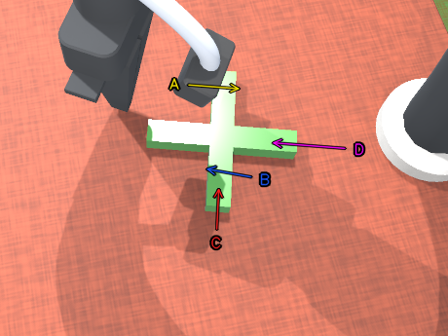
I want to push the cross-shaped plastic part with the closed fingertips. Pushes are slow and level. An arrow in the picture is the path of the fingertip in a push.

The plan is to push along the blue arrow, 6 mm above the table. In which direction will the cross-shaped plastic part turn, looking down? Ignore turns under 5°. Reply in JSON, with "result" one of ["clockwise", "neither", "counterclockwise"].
{"result": "clockwise"}
